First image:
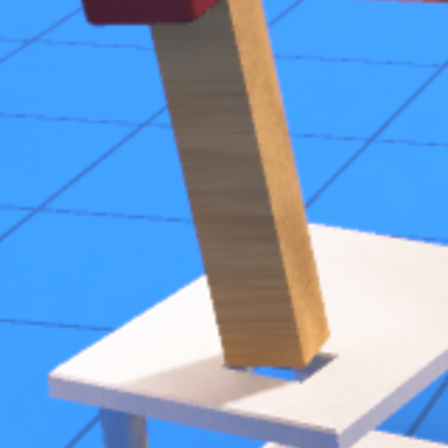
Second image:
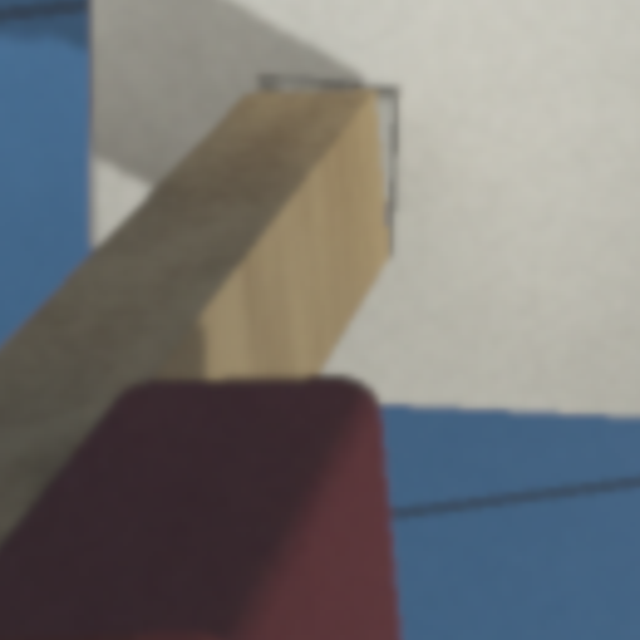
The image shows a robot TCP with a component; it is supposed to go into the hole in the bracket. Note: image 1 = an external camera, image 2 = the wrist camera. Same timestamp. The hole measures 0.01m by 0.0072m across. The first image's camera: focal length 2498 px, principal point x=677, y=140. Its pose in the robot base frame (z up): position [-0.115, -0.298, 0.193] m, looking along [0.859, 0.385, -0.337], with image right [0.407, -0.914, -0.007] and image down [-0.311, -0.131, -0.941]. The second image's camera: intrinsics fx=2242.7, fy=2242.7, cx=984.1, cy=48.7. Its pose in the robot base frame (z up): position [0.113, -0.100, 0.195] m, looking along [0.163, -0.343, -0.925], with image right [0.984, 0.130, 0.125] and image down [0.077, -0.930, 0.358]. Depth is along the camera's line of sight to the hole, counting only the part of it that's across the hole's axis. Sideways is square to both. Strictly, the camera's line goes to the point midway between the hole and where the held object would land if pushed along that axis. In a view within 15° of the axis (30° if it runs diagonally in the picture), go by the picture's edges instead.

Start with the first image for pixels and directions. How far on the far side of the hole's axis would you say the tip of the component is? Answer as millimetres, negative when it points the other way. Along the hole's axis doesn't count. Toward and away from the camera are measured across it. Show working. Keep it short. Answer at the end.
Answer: The first image: tip at x=279, y=354, hole at x=280, y=361
The second image: tip at x=321, y=173, hole at x=323, y=167
Let g be the gap along the axis, d the offset away from the first image's camera, and s the offset to the right in the first image
s ≈ 0.0 mm
In the first image it looks 0.8 mm out along the axis: 0.91 g + 0.41 d = 0.8
In the second image it looks 0.3 mm out along the axis: 0.43 g - 0.69 d + 0.58 s = 0.3
Solving: g = 0.8 mm, d = 0.1 mm
=> 0.1
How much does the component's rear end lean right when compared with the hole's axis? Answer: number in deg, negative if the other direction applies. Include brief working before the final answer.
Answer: Tip at x=279, y=354
30 mm back along its center line: x=225, y=104
If it were straight, that would be at x=262, y=98
The difference has a component of 37.0 px left
At about 9.5 px/mm, that's 37.0 / 9.5 = 3.9 mm
Its rear end leans asin(3.9 / 30) = 7° that way, so its tip points right
=> -7
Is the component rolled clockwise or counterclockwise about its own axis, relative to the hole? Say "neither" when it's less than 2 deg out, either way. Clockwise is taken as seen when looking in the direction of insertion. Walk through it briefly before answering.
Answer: Across its tip, its midline runs from x=243, y=353 to x=315, y=354
Matched to the hole, that would run from x=246, y=350 to x=312, y=357
So it's rolled about 8° counterclockwise
=> Counterclockwise
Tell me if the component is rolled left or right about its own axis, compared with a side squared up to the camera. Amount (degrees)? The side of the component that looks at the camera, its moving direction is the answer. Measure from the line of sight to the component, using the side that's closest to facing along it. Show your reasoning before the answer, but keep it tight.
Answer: Across its tip, its midline runs from x=243, y=353 to x=315, y=354
Square to the camera, that would run from x=239, y=362 to x=318, y=345
So it's rolled about 30° left
=> 30 deg left
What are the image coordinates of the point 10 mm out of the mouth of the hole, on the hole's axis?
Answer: x=274, y=278
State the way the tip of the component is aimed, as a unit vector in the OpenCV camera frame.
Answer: [0.13, 0.92, 0.38]
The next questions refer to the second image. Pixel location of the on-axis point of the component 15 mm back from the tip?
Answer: x=248, y=268
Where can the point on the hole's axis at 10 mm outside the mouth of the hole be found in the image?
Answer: x=295, y=246
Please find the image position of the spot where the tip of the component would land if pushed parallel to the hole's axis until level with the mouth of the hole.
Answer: x=323, y=166
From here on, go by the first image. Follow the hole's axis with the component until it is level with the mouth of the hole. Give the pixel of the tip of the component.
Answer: x=279, y=361
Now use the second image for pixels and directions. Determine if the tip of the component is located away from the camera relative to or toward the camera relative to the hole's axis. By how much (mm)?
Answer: 0.0 mm
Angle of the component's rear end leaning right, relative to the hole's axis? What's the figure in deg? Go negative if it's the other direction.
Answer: -7
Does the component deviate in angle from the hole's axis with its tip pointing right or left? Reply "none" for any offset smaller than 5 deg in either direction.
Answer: Right
